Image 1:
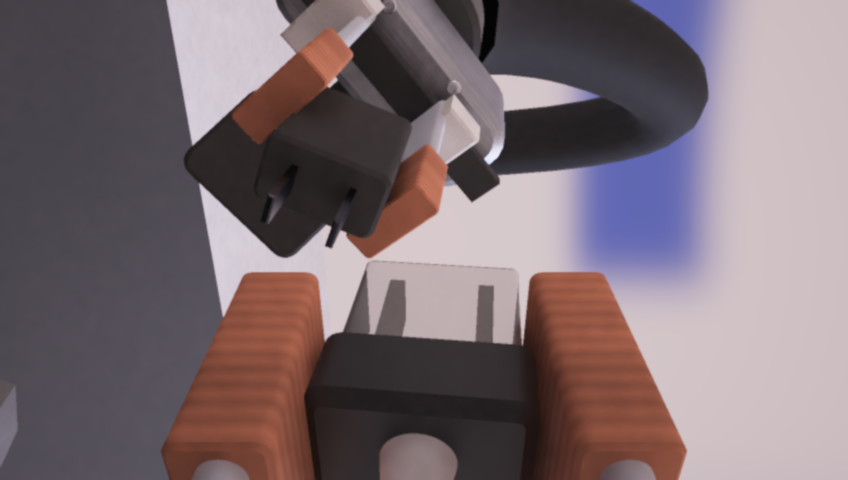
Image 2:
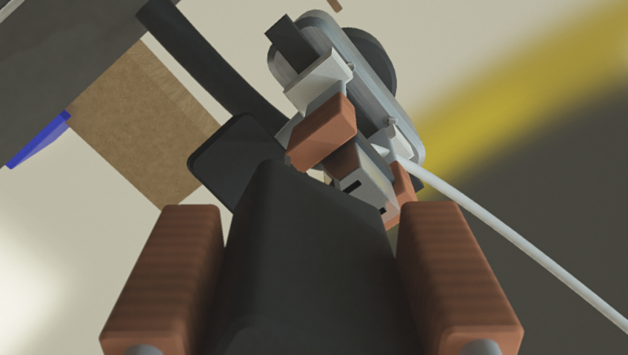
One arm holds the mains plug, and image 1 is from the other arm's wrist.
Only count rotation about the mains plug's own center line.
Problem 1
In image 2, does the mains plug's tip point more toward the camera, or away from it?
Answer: Away
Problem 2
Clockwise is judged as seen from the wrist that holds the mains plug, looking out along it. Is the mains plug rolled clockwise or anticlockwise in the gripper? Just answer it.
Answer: Clockwise
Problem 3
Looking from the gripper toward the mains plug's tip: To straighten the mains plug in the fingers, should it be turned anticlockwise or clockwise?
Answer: Anticlockwise
